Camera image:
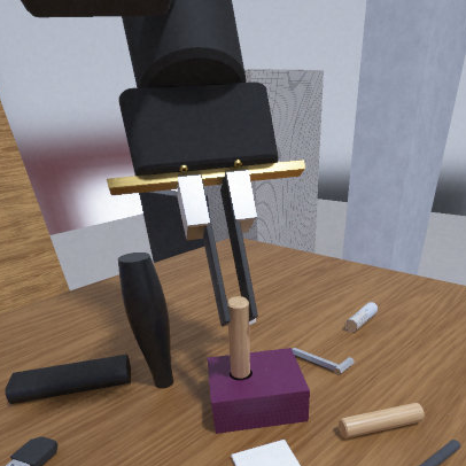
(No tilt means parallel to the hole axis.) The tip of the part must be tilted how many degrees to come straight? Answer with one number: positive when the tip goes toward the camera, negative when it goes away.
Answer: +7°

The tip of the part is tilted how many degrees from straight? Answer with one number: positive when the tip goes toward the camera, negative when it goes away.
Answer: -7°

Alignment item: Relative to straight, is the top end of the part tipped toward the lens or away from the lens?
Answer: The top end is tipped 7° toward the lens.

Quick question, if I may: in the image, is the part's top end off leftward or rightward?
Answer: It is off 2° rightward.

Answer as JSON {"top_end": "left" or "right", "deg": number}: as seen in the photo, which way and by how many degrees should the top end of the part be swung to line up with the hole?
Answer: {"top_end": "left", "deg": 2}
